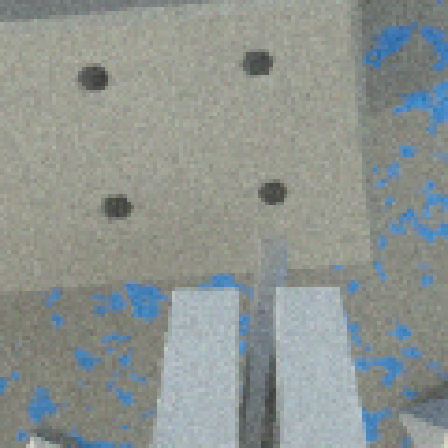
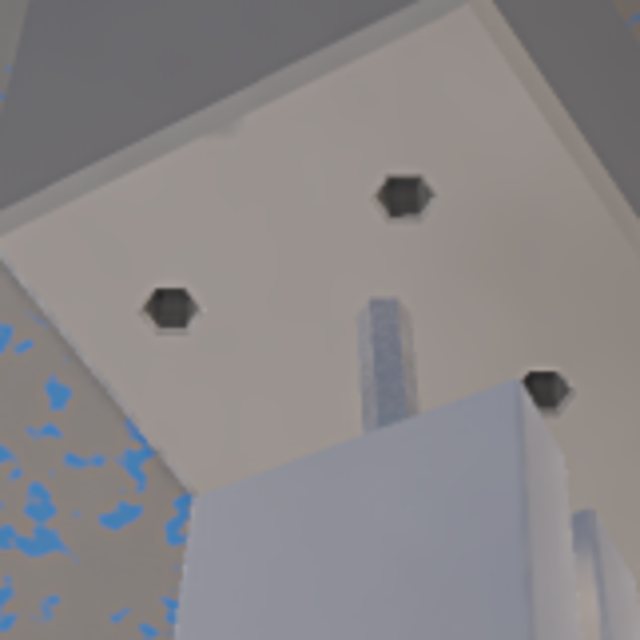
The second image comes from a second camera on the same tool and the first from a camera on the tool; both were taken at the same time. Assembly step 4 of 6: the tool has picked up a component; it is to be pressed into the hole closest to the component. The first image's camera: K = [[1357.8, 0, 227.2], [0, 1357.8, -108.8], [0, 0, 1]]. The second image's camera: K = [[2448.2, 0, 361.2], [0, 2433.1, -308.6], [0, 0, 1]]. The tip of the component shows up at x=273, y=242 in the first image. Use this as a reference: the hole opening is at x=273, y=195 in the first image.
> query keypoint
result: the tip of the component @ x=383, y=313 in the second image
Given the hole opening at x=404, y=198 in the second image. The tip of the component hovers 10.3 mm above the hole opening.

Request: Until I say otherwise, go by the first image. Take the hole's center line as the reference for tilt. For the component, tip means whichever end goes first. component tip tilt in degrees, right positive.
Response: 5
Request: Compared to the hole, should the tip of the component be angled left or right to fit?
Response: Left.
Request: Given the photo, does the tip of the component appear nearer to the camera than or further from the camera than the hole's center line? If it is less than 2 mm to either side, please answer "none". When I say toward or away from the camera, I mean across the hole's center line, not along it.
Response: none
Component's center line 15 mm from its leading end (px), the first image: x=264, y=342
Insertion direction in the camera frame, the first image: [0.01, -0.41, 0.91]
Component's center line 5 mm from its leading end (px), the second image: x=387, y=373
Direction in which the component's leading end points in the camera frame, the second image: [-0.04, -0.47, 0.88]
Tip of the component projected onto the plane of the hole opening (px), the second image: x=383, y=209
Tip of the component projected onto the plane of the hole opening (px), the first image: x=271, y=183
